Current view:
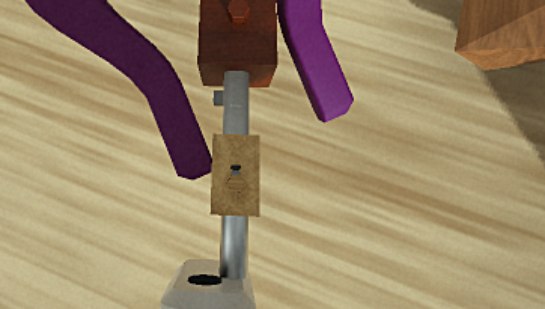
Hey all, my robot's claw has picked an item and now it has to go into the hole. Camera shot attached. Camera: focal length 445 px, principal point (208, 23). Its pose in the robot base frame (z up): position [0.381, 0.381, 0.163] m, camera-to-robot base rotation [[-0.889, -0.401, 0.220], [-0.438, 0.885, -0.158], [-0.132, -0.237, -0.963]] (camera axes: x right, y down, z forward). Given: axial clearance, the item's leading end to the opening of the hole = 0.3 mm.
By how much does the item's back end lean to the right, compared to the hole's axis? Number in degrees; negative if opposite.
0
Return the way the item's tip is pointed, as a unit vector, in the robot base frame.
[-0.42, 0.90, 0.11]
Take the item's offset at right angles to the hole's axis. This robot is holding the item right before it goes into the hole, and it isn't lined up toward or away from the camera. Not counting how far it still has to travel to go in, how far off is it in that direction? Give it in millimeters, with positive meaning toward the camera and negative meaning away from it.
-2.6 mm
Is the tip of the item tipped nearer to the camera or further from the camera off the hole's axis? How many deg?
2° nearer
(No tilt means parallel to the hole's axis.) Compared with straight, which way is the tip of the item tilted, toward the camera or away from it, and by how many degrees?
Toward the camera, 2°
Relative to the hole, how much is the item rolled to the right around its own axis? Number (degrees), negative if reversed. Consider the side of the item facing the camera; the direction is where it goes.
0
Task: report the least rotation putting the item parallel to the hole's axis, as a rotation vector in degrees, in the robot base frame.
[-2, -1, 0]
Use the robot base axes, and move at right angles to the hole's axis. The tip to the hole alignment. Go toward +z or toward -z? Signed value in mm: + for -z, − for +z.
-3.1
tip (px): (233, 275)
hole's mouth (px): (204, 279)
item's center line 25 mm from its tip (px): (235, 135)
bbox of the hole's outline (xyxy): [188, 274, 220, 285]
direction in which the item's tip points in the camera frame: [-0.03, 0.94, -0.35]
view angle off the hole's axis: 78°
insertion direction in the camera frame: [-0.03, 0.95, -0.31]
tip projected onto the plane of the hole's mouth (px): (233, 277)
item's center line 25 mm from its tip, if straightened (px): (235, 135)
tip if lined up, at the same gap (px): (204, 277)
